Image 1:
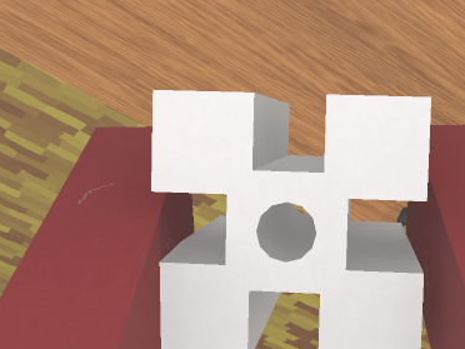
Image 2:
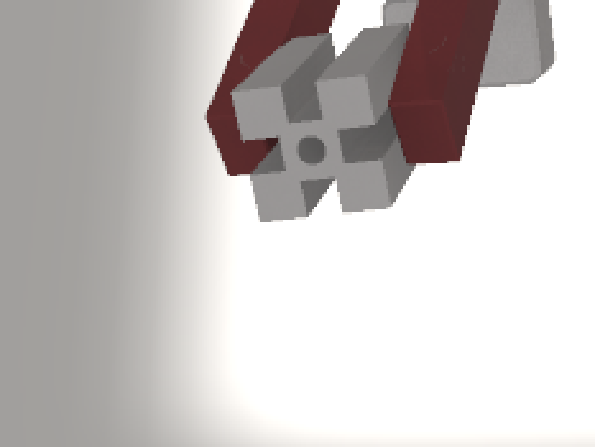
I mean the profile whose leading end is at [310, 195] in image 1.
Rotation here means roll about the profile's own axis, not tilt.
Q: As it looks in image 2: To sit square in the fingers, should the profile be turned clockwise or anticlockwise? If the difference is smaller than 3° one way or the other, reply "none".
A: none

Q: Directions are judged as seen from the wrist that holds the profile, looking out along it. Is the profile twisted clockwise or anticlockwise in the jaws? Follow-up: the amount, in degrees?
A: 2° clockwise

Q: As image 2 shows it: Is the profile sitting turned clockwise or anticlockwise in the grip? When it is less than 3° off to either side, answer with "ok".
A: ok

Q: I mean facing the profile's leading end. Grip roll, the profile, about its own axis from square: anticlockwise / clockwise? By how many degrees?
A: 2° anticlockwise
